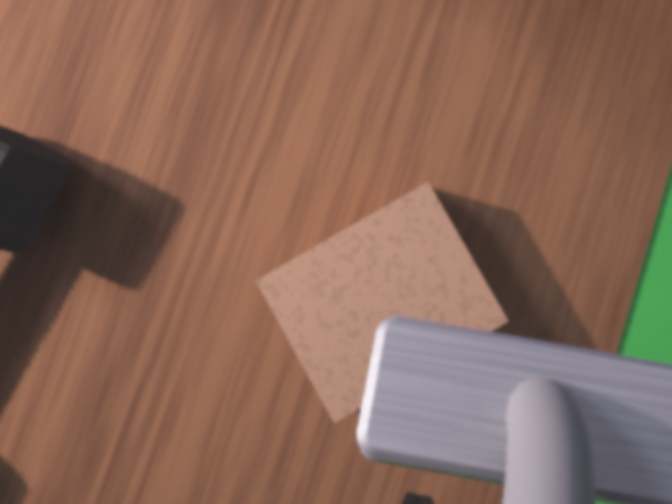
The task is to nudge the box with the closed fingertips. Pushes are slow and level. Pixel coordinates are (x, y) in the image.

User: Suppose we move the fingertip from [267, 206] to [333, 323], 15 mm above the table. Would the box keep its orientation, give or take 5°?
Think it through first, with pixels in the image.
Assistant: In the image, it goes mostly down.
The center of mass is at [383, 297].
The push's line passes left of the center of mass.
Pushing down, left of the center of mass, turns it counterclockwise.
Answer: No
